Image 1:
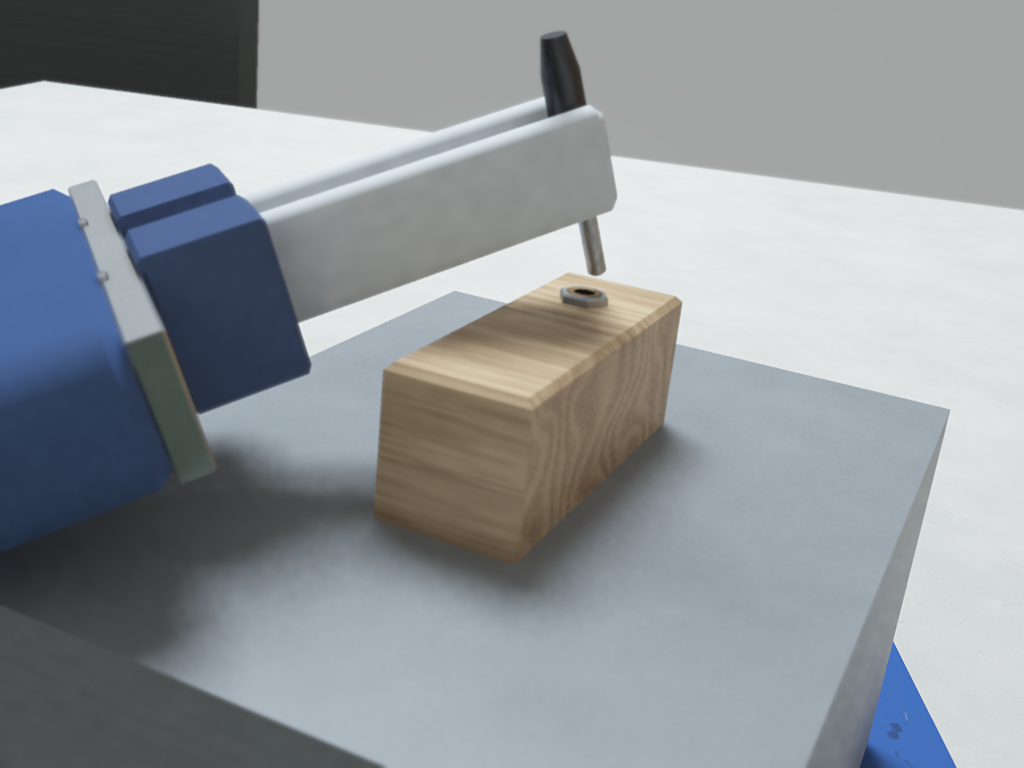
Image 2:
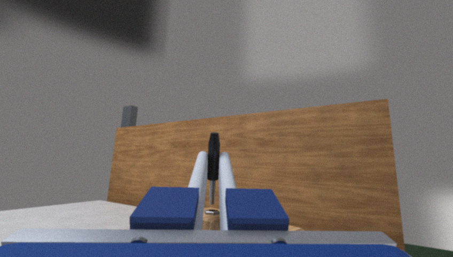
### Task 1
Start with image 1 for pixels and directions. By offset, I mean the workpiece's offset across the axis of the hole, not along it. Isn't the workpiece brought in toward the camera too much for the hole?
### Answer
No

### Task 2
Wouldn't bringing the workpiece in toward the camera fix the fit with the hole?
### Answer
Yes

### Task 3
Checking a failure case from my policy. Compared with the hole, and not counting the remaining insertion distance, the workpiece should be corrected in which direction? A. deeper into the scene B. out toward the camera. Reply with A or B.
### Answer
B

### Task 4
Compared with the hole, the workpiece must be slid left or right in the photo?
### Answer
Left

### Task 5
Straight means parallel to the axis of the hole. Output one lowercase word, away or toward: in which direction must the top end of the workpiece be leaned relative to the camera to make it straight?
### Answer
away

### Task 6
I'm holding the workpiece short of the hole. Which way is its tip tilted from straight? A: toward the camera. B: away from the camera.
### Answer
B

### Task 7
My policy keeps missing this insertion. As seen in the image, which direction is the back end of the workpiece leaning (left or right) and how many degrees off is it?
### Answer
Left, 16 degrees

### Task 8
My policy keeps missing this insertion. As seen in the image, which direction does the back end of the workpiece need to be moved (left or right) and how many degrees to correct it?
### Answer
Right, 16 degrees
